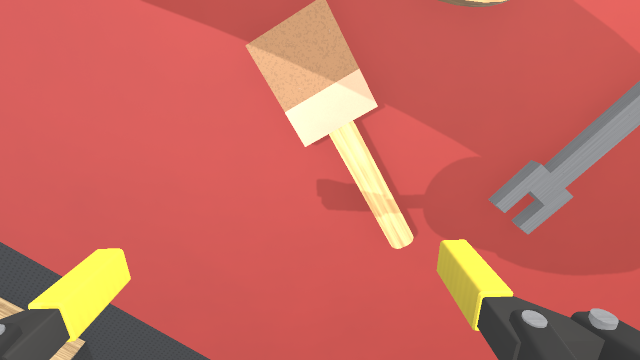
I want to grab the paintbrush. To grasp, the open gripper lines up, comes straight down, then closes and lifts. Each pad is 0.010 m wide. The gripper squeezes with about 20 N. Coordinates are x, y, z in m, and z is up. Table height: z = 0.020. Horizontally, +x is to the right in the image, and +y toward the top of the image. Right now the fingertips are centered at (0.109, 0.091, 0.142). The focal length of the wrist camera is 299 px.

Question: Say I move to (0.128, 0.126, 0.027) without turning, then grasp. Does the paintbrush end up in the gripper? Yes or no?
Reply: Yes
